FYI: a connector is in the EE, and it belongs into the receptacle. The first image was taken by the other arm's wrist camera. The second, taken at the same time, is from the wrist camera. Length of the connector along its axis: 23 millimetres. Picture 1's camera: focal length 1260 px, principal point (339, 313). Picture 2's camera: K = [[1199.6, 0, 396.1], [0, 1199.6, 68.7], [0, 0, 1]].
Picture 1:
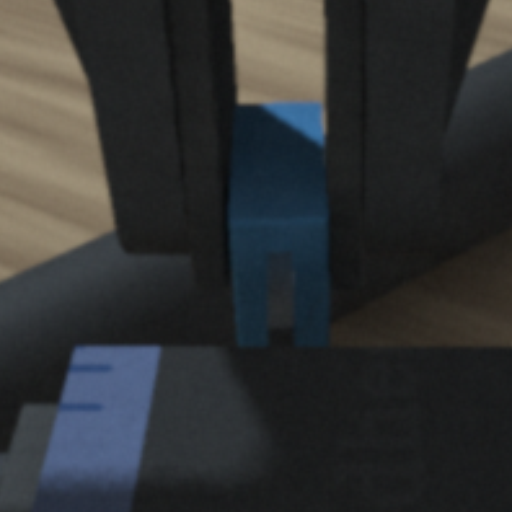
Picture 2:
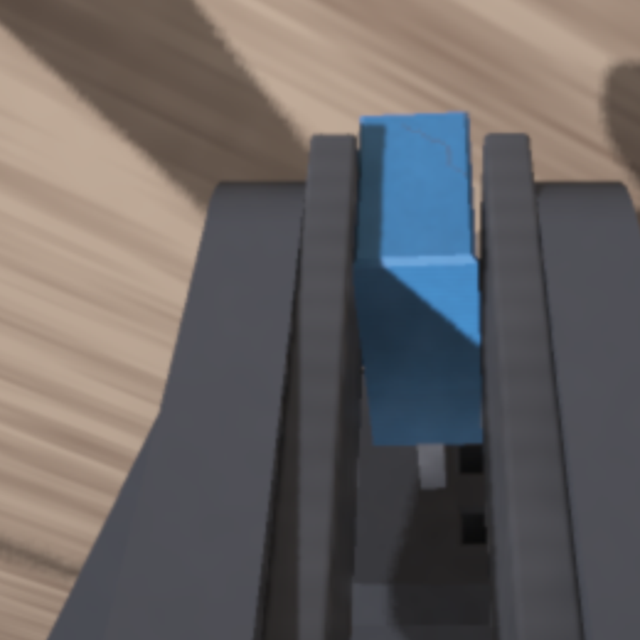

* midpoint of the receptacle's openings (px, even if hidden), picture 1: (331, 441)
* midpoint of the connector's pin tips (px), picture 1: (282, 371)
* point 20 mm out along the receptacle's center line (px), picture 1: (334, 236)
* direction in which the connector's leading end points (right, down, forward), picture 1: [0.04, 0.61, -0.79]
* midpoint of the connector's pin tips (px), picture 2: (432, 441)
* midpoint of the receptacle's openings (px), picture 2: (476, 490)
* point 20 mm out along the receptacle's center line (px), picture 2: (486, 290)
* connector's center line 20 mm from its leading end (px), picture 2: (416, 219)
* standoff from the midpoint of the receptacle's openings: 5.8 mm
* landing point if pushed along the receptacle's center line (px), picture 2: (432, 492)
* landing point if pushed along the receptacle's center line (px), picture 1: (277, 439)

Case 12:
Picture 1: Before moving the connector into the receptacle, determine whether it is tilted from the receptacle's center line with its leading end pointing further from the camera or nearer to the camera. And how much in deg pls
0°

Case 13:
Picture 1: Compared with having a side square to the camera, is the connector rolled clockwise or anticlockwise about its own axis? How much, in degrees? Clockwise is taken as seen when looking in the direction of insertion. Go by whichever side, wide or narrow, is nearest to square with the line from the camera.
clockwise, 2°

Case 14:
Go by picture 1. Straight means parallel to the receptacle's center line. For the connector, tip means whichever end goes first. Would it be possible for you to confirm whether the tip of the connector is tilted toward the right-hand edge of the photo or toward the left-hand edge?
It is tilted toward the right-hand edge.

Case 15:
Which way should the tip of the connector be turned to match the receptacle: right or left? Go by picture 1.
Left

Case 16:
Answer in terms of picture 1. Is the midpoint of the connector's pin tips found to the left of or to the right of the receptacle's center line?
left
